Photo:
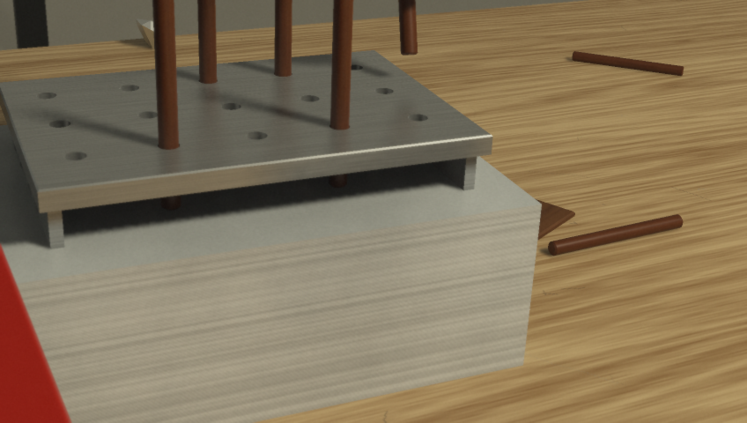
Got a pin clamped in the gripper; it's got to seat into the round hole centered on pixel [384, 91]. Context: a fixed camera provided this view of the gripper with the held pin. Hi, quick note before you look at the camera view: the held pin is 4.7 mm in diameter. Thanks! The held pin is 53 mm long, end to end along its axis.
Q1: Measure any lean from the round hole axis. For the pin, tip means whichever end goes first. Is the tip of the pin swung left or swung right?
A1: It's swung right.

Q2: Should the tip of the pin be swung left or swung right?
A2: It should be swung left.

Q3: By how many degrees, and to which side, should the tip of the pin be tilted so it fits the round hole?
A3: 6° to the left

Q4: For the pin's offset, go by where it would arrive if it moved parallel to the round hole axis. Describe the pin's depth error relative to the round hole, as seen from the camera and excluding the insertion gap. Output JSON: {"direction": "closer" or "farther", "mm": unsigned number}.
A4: {"direction": "farther", "mm": 9}

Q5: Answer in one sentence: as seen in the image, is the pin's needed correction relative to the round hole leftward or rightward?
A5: Its needed correction is leftward.

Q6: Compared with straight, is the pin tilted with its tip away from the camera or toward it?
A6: It's tilted with its tip toward the camera.
